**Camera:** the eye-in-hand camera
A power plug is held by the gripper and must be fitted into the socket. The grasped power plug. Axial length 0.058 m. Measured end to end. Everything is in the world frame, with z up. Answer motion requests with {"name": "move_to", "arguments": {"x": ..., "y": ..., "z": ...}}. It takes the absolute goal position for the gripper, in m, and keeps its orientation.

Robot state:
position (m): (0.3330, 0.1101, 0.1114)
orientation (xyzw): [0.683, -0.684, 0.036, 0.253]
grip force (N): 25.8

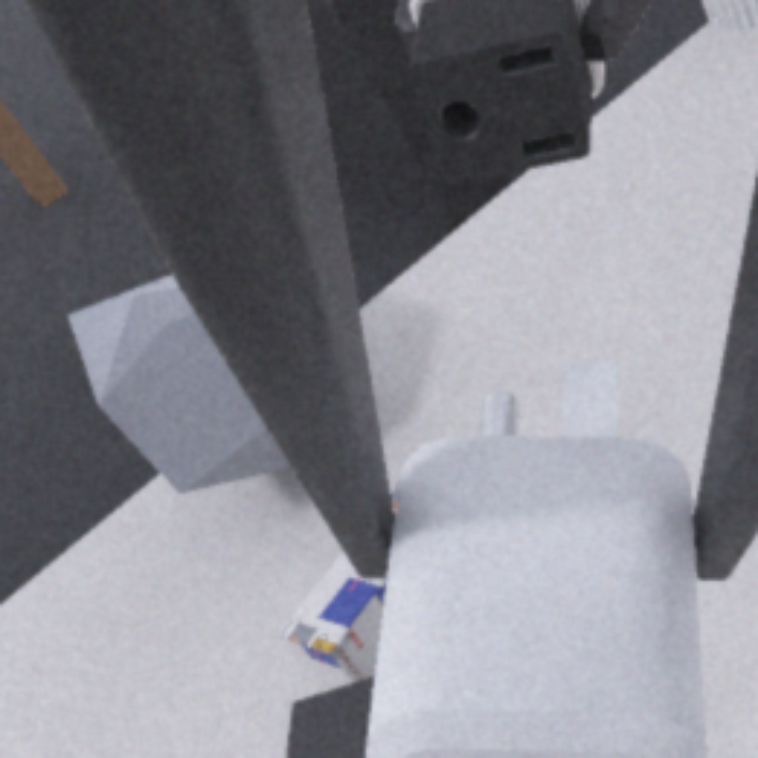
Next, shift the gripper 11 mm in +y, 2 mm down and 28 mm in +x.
{"name": "move_to", "arguments": {"x": 0.3610, "y": 0.1211, "z": 0.1094}}
